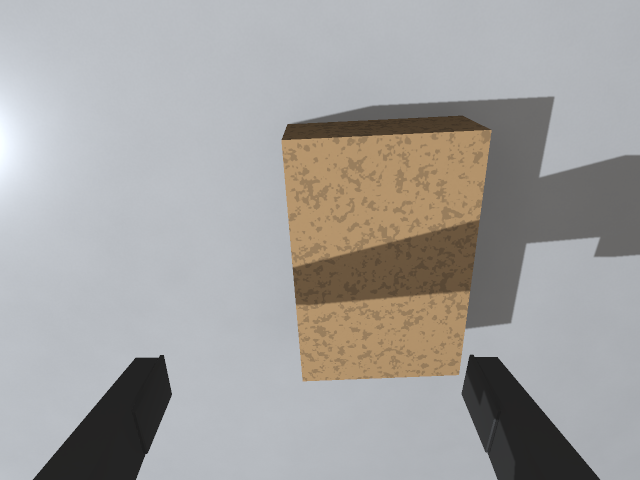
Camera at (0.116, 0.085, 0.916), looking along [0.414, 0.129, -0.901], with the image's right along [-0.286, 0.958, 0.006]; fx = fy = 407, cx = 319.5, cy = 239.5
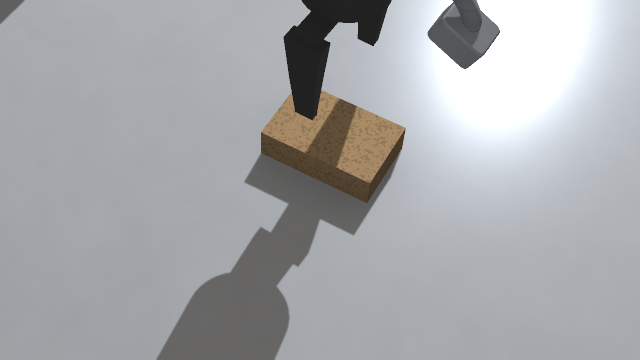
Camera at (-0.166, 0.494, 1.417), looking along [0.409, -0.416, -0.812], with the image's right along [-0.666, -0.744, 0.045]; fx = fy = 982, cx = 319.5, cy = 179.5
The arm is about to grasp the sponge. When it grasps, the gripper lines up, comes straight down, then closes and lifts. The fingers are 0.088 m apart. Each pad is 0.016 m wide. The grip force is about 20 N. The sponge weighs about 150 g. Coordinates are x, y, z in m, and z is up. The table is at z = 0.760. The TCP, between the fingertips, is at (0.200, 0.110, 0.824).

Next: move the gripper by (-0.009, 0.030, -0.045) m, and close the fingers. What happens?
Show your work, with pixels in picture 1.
Open fingertips: (285, 291) and (507, 291)
Their height above the table: 0.019 m
Way in: clear.
The fingers overlap it by 0.009 m from their tips.
Width at the pads: 0.066 m
Once gripped, the pads press on it head-on.
Weight: about 150 g
Center of mass: (377, 256), 0.013 m horizontally from the middle of where it's gripped
The pads can hold that.
Answer: It's held firmly, and lifts cleanly.
